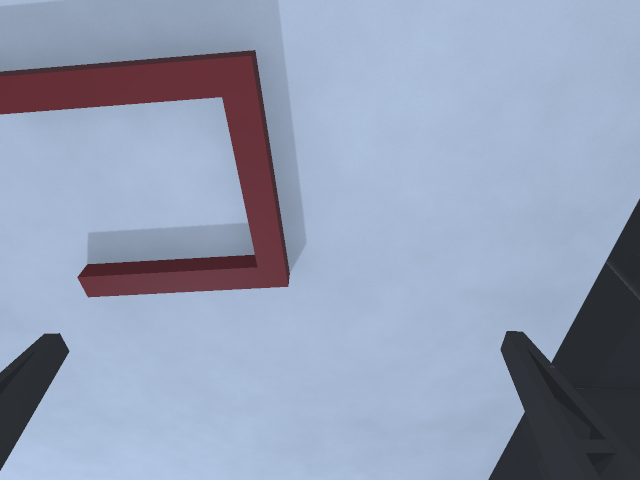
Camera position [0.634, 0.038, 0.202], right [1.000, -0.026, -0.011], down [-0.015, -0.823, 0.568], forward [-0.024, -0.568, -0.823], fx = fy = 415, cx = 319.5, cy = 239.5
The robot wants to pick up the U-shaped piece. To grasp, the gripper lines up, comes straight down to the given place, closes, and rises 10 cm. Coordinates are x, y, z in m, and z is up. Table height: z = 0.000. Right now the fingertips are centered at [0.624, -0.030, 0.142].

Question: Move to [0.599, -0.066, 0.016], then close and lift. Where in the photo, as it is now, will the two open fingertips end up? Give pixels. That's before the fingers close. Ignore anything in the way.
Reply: [169, 202] and [351, 200]

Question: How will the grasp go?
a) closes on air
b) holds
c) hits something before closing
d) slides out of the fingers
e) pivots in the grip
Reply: a
